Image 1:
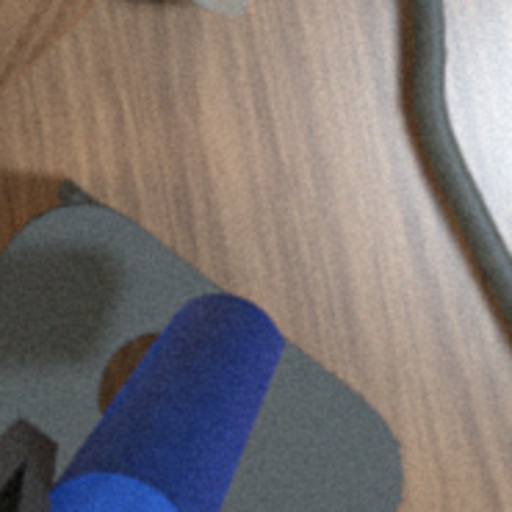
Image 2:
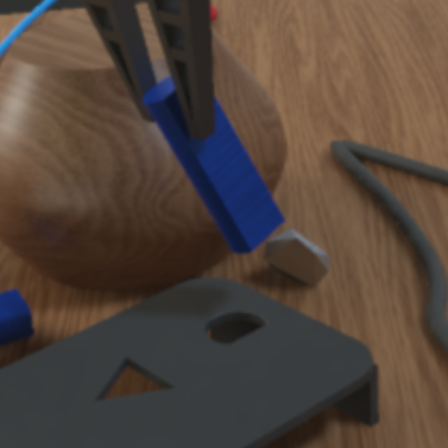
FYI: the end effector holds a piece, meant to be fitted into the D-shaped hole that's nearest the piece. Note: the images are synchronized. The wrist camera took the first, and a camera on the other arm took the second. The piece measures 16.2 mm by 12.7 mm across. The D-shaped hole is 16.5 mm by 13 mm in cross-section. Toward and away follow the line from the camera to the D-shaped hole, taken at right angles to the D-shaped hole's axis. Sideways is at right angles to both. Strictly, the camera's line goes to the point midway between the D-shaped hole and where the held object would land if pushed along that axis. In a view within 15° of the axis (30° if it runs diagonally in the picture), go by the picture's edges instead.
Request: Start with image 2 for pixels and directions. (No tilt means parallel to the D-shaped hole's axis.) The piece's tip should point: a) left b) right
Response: a
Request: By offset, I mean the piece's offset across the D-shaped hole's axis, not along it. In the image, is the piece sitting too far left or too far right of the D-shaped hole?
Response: Right
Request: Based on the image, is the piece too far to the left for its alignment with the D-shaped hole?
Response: No
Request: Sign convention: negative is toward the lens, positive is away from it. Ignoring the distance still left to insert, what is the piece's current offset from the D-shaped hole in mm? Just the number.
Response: 9
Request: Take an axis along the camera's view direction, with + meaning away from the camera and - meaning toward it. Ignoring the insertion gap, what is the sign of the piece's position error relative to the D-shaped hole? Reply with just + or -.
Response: +
